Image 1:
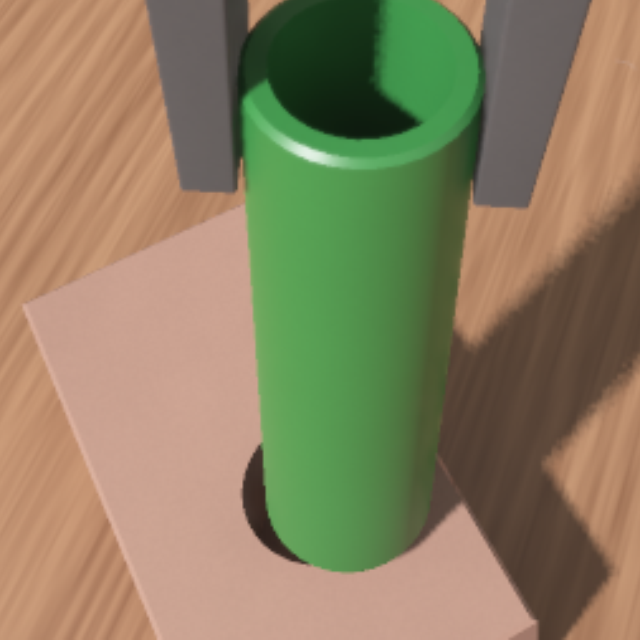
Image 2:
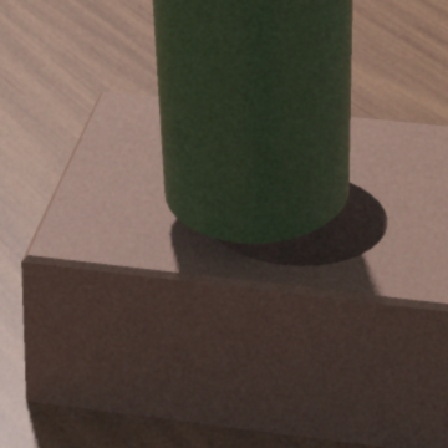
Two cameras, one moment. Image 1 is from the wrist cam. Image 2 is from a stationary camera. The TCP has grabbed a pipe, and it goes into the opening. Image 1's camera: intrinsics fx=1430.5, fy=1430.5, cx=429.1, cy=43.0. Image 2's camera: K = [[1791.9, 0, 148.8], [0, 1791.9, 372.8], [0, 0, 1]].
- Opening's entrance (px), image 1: (323, 484)
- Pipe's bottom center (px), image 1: (348, 490)
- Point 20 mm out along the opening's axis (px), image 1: (307, 421)
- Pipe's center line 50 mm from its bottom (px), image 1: (354, 308)
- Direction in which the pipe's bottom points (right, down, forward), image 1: [-0.06, 0.67, 0.74]
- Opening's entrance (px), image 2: (295, 216)
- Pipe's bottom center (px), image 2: (256, 187)
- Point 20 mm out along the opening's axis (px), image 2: (305, 78)
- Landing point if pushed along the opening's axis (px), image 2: (254, 220)
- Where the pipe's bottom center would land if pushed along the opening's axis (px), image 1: (352, 505)
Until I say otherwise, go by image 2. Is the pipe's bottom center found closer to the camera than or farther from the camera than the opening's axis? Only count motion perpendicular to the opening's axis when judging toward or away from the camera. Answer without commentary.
Closer
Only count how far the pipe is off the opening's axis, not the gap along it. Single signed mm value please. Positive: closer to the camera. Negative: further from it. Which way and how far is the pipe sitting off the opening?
1.8
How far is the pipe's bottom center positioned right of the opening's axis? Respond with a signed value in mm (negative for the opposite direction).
-5.2
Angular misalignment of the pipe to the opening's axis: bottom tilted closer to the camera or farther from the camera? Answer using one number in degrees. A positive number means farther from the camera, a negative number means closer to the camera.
+5.1
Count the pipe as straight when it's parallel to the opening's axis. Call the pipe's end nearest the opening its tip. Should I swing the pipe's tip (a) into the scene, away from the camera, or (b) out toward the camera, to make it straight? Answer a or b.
b
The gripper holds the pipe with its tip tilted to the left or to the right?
The tip is tilted to the right.
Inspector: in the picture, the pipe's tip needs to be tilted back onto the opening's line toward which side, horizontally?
Left
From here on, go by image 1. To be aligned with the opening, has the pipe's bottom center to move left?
Yes
